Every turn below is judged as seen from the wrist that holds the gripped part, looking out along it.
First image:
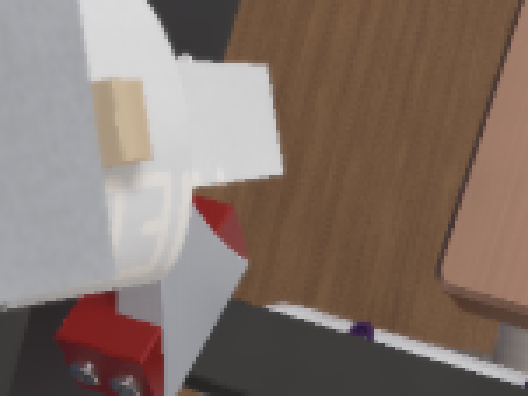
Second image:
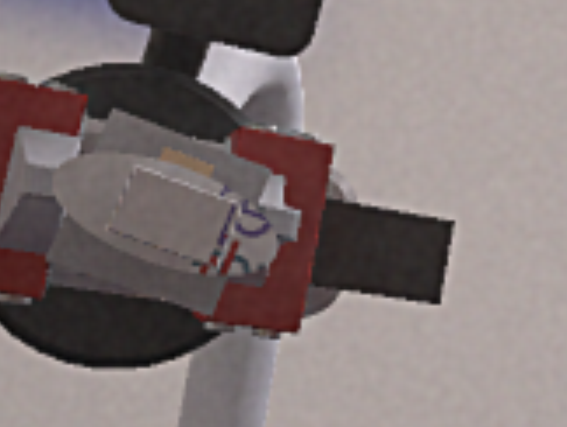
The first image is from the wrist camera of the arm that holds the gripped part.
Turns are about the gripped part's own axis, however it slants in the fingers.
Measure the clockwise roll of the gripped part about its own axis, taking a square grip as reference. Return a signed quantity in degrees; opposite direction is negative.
-11

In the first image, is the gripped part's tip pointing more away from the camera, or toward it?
away
